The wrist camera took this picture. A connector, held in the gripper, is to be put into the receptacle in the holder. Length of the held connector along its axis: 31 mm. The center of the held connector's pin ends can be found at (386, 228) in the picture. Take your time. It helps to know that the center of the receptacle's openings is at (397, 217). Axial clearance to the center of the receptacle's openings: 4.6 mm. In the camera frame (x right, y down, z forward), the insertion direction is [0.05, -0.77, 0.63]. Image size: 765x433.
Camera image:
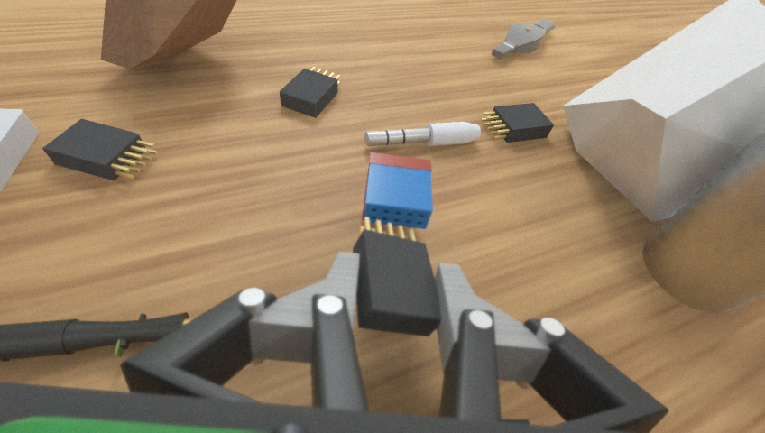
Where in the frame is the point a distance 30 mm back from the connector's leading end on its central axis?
(402, 321)
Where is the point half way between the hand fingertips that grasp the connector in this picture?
(396, 274)
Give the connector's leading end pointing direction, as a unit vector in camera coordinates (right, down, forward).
[-0.11, -0.69, 0.71]
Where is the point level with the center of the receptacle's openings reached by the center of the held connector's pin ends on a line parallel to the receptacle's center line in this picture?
(387, 215)
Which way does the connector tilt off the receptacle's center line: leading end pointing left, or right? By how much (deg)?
Left, 9°
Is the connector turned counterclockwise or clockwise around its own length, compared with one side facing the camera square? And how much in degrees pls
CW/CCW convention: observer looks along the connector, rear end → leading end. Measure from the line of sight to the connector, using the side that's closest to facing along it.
Clockwise, 32°
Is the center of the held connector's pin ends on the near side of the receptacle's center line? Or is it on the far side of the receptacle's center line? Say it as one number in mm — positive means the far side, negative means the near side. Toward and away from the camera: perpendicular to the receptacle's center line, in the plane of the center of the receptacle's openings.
-0.5
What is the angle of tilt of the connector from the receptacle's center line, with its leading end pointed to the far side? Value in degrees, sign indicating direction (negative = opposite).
7
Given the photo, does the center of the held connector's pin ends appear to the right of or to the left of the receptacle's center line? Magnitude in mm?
Left, 3.0 mm
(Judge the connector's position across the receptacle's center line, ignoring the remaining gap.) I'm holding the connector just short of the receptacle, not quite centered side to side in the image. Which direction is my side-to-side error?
Leftward.
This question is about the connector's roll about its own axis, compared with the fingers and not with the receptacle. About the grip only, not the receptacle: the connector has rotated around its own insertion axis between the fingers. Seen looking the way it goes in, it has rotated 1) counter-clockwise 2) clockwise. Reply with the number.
2
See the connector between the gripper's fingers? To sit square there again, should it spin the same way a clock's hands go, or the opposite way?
It should spin the opposite way to a clock's hands, by 17°.
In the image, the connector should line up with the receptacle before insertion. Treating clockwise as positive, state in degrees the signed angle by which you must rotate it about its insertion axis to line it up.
-18°
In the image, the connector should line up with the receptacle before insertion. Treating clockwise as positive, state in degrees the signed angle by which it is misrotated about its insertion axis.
+18°
